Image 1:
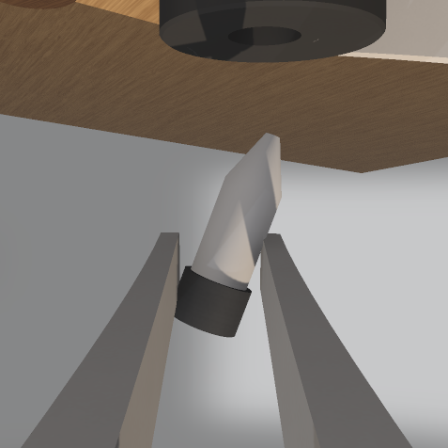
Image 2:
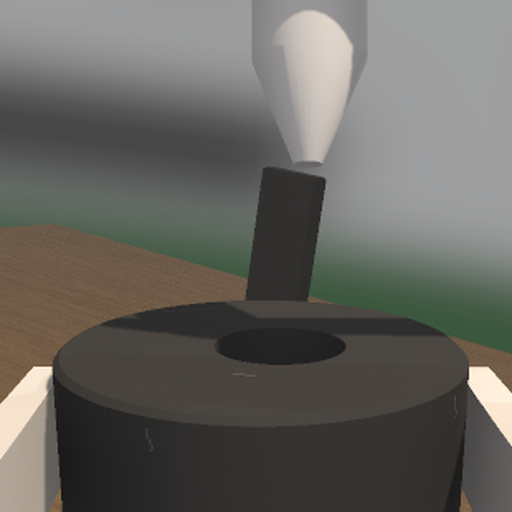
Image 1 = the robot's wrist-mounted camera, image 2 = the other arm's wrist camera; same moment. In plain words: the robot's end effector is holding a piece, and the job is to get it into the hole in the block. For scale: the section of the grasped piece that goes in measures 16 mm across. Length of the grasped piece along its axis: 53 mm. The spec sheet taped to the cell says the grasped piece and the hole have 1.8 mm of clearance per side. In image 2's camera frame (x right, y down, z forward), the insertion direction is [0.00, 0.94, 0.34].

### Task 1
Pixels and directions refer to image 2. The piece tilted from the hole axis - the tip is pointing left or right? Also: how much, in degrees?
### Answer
0°
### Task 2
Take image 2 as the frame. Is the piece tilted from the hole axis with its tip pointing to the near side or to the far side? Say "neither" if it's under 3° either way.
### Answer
Near side
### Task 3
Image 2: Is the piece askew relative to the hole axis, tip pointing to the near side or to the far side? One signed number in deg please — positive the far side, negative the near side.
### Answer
-20
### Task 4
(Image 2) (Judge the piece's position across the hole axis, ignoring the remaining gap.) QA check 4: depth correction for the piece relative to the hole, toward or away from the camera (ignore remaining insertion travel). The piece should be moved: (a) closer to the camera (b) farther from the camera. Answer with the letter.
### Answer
b
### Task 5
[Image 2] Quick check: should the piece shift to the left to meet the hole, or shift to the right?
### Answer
It should shift to the left.
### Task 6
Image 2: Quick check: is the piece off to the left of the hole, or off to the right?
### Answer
It's off to the right.
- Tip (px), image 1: (272, 135)
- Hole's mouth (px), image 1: (264, 36)
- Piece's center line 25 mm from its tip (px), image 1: (239, 224)
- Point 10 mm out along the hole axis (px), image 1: (264, 74)
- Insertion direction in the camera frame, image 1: [0.00, -1.00, -0.06]
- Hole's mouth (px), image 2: (280, 345)
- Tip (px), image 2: (308, 164)
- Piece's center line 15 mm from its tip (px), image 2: (309, 56)
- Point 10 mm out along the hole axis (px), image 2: (280, 279)
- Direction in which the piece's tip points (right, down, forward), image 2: [-0.01, 1.00, -0.01]
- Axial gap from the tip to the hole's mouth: 27 mm
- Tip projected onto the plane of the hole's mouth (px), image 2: (305, 349)
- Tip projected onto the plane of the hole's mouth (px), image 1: (273, 32)
